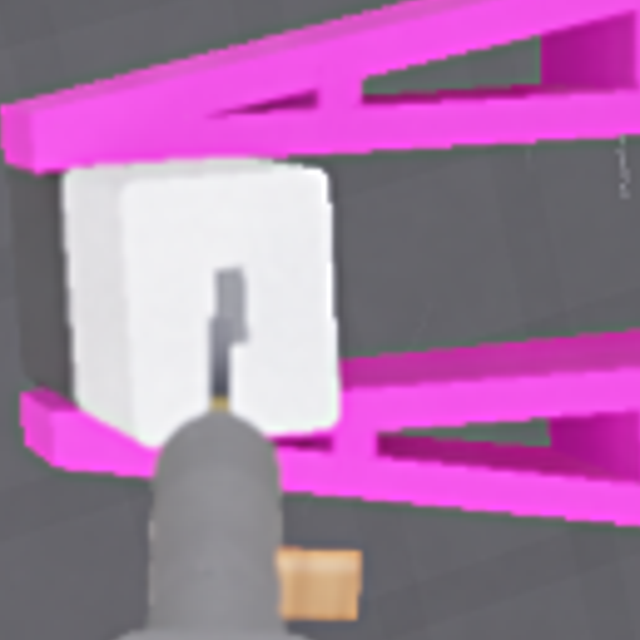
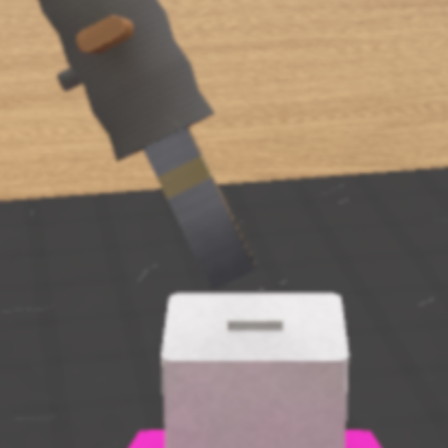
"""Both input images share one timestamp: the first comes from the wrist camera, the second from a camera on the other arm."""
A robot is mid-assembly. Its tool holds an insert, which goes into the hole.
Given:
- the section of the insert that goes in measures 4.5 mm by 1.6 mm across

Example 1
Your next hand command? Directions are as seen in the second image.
Swing the insert's back end 26° right and 19° closer to the camera, pivoting on its tip. Shift the insert 1.8 mm right and 2.0 mm closer to the camera. Then push it straight in.
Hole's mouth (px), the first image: x=231, y=306
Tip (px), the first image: x=219, y=345
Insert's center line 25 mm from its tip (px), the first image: x=215, y=595
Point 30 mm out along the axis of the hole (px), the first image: x=393, y=362
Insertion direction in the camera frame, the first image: [-0.31, -0.24, 0.92]
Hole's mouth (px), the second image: x=255, y=325
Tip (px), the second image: x=235, y=278
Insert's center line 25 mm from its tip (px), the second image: x=111, y=26
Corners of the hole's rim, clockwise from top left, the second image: x=227, y=319, x=282, y=319, x=283, y=331, x=226, y=331
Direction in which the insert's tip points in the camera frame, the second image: [0.44, 0.89, 0.14]
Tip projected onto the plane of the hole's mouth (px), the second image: x=235, y=315
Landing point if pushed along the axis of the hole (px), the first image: x=202, y=338

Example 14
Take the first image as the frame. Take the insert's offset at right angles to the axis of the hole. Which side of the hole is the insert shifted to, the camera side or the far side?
The camera side, 1.1 mm.

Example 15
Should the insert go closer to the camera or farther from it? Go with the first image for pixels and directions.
Farther
